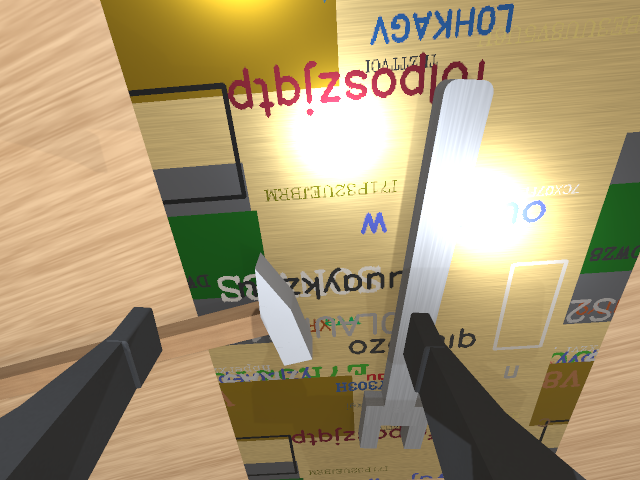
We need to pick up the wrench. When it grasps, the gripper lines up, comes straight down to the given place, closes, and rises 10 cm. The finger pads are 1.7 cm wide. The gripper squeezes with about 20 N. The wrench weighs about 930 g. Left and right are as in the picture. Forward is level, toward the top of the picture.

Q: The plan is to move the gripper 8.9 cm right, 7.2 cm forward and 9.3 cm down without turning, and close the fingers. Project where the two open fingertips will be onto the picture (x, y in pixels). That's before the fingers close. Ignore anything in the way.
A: (379, 96) and (547, 101)

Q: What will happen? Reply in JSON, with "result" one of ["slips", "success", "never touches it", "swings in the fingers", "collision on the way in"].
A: {"result": "swings in the fingers"}

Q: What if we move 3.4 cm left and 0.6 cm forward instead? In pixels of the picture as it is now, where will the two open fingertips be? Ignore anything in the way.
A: (55, 317) and (311, 322)

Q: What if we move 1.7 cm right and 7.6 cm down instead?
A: (248, 236) and (402, 239)

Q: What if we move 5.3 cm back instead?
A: (186, 425) and (391, 428)

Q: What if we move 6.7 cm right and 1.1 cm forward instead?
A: (349, 303) and (605, 309)

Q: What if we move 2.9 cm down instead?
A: (187, 283) and (390, 287)

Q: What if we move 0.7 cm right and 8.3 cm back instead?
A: (213, 466) and (400, 468)

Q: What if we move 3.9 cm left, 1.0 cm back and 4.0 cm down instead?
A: (119, 287) and (303, 291)
